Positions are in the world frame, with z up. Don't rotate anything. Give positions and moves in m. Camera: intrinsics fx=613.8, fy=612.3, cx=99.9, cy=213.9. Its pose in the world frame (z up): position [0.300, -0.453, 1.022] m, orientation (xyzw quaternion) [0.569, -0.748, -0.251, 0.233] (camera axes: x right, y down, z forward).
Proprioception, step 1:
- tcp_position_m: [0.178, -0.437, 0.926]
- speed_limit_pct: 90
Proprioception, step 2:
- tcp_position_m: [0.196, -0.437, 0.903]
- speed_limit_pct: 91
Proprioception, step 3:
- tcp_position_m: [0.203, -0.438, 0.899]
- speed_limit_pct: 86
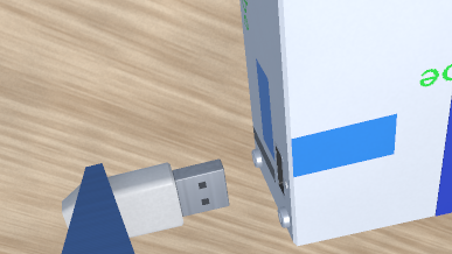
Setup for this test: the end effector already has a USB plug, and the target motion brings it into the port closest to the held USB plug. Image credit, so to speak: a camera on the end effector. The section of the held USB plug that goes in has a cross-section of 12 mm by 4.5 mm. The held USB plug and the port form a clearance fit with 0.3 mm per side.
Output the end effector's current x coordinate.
0.203

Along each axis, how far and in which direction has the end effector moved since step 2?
[0.007, -0.001, -0.004]
